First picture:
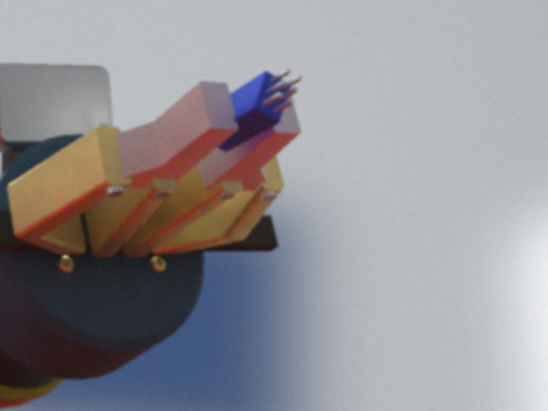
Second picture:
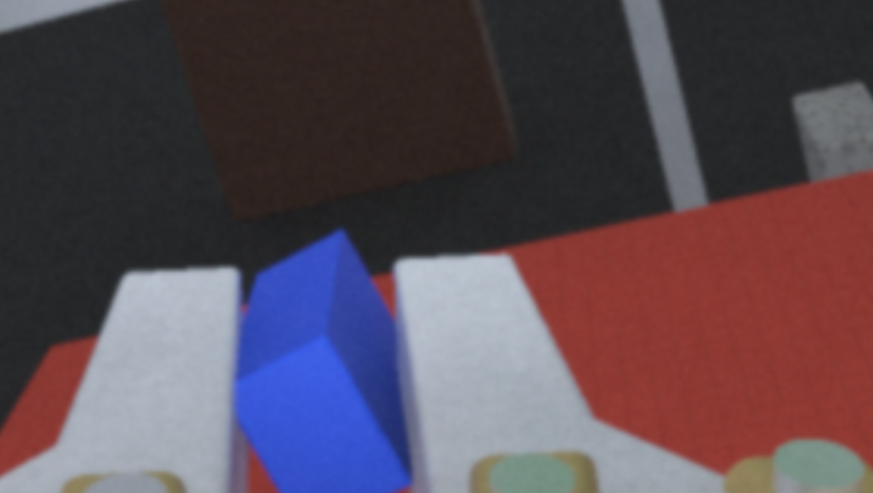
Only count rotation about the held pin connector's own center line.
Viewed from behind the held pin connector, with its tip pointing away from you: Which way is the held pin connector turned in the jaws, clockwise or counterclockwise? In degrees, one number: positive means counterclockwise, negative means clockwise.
+27
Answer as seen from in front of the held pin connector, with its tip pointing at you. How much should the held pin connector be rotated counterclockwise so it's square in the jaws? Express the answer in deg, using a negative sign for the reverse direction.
+27
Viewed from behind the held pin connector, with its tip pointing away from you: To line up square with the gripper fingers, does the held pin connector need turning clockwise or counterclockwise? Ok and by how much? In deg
Clockwise, 27 degrees
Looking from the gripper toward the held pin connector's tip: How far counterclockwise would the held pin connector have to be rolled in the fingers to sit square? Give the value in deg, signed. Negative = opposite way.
-27
